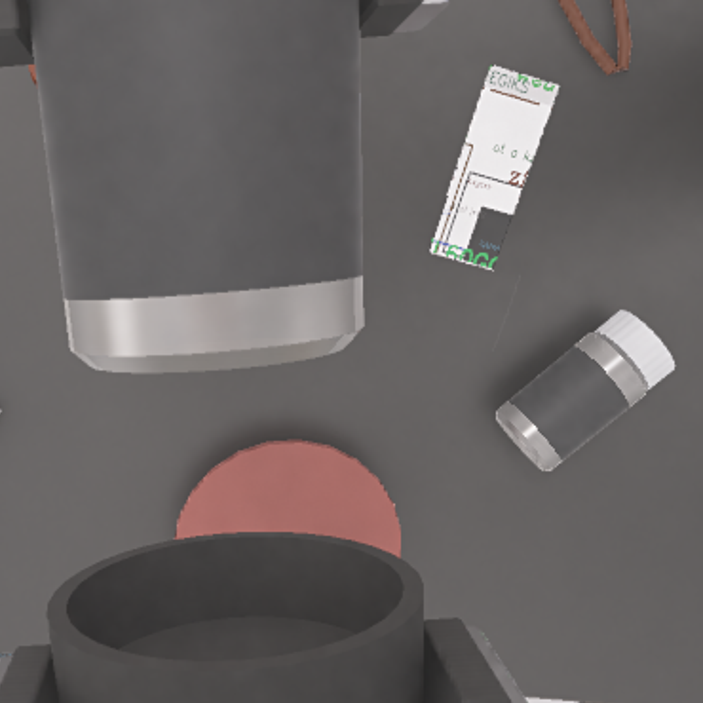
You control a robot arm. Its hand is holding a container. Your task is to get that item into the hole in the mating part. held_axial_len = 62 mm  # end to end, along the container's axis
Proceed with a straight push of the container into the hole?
Yes. It's lined up and straight, so guide it straight in.
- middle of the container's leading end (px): [217, 353]
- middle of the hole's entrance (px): [233, 588]
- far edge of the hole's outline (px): [229, 537]
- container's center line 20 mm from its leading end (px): [204, 165]
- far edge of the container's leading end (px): [216, 340]
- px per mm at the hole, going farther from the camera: 2.8
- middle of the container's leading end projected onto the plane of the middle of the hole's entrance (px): [233, 588]
